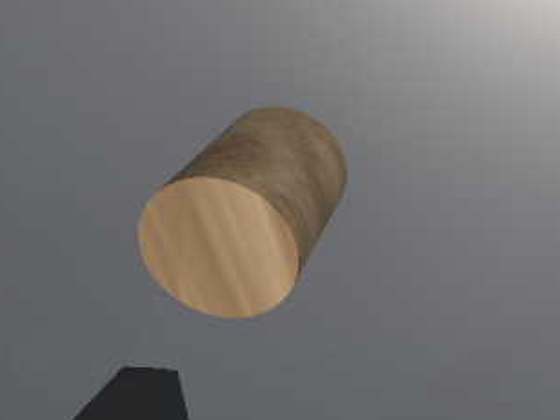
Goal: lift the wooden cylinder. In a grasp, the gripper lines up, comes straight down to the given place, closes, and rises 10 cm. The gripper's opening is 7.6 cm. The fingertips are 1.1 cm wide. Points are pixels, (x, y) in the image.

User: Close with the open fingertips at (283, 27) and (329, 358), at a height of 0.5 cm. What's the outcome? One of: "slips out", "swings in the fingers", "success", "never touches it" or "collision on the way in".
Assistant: success
